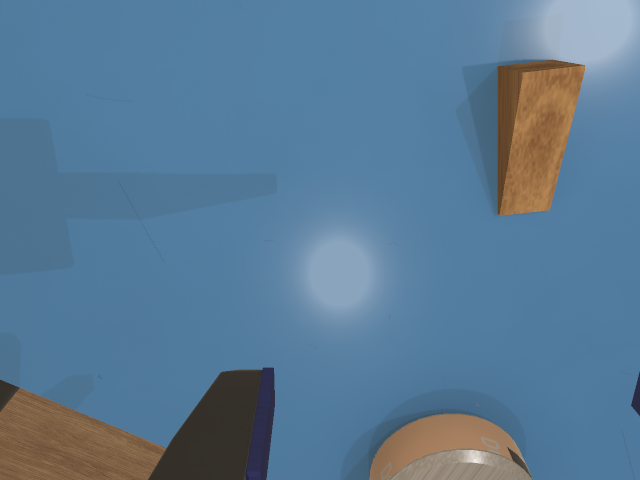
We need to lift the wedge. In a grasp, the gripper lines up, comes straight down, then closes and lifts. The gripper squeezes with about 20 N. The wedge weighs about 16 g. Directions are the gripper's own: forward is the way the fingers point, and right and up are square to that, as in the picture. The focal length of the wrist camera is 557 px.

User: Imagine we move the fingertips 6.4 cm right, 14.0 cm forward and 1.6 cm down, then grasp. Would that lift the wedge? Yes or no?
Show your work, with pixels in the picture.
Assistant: Open fingertips: [450, 218] and [604, 218]
Their height above the table: 1.9 cm
Way in: clear.
Between the pads: nothing. They close 1.3 cm short of it.
Answer: No

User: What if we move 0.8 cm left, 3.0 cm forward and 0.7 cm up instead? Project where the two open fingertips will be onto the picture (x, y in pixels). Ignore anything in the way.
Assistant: [249, 278] and [538, 279]

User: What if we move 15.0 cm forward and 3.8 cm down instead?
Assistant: [301, 255] and [444, 256]

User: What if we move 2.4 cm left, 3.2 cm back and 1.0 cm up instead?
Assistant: [55, 478] and [589, 479]

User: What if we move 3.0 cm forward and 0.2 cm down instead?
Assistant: [284, 316] and [565, 317]
